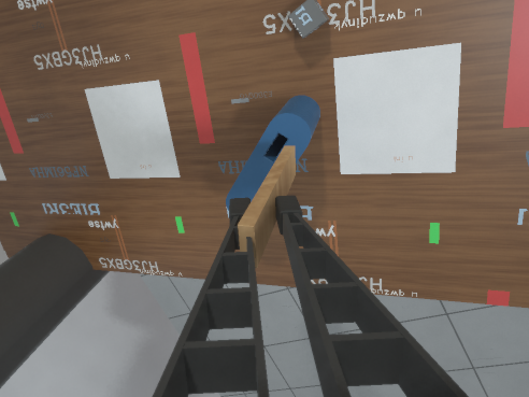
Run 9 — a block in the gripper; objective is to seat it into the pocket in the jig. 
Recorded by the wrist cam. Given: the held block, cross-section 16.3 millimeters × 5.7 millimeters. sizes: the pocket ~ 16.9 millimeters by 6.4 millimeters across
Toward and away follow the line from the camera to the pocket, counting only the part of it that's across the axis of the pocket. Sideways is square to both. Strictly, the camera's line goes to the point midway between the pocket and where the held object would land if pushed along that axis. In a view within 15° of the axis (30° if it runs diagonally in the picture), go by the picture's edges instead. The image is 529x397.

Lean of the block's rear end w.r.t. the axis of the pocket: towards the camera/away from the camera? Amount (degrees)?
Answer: Towards, 1°
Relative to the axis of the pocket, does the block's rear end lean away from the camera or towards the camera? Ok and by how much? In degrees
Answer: Towards, 1°
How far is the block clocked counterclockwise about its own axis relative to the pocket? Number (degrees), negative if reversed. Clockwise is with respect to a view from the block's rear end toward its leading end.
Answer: +33
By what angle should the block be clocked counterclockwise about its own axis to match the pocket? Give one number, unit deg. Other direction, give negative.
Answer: -33
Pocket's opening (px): (275, 148)
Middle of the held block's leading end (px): (290, 160)
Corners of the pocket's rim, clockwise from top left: (278, 133), (287, 139), (273, 162), (263, 156)
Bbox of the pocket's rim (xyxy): [263, 133, 287, 162]
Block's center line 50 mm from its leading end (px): (270, 199)
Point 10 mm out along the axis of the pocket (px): (271, 154)
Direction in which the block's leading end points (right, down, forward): [0.30, -0.34, 0.89]
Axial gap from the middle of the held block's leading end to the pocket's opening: 10.1 mm
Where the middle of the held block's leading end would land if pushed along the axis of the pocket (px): (293, 153)
